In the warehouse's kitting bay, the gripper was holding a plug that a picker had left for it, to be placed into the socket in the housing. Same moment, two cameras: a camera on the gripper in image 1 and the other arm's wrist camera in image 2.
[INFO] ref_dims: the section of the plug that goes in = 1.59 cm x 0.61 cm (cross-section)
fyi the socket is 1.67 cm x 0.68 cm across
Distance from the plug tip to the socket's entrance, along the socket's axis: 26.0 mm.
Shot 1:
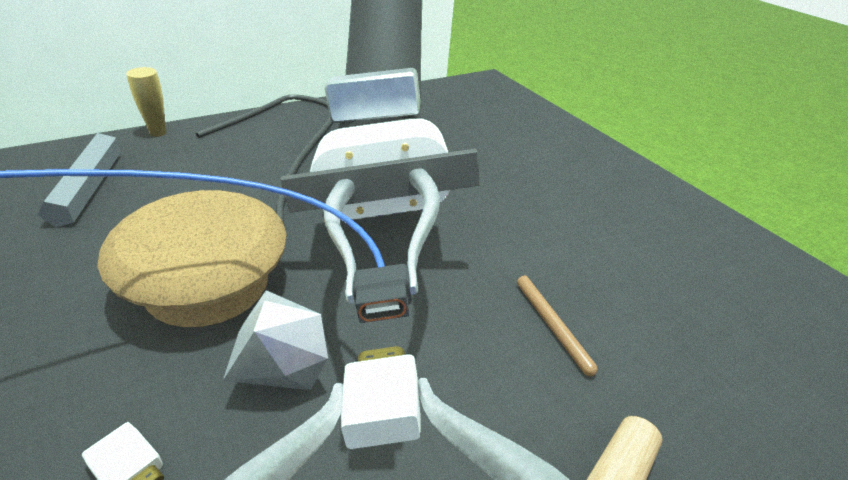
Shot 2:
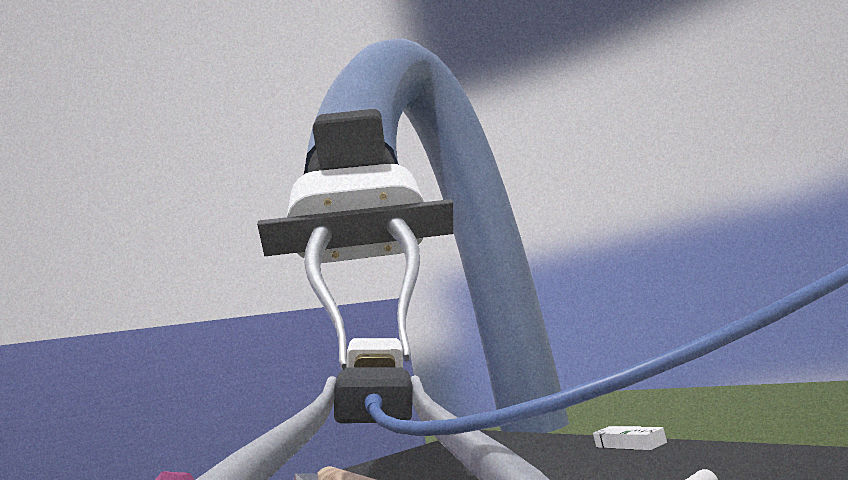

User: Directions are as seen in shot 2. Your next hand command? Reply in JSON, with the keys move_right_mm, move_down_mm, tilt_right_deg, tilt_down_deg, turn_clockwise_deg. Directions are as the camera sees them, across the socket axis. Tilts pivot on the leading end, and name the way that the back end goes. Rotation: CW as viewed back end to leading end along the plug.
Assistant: {"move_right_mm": -0.3, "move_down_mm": -0.1, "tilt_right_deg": 0, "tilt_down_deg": 0, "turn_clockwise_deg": 0}

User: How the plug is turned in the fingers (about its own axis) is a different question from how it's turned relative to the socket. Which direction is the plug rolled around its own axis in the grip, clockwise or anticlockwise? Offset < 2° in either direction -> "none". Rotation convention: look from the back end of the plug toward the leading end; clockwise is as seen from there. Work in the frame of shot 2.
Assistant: Anticlockwise
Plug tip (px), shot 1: [381, 355]
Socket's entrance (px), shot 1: [382, 310]
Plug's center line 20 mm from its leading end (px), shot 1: [381, 398]
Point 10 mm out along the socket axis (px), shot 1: [382, 326]
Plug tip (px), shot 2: [374, 365]
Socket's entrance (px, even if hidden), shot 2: [373, 381]
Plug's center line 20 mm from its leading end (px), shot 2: [375, 354]
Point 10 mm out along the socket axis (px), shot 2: [373, 374]
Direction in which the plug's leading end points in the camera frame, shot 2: [0.09, -0.02, -1.00]
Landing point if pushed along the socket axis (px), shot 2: [374, 382]
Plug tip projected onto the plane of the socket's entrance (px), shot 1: [381, 310]
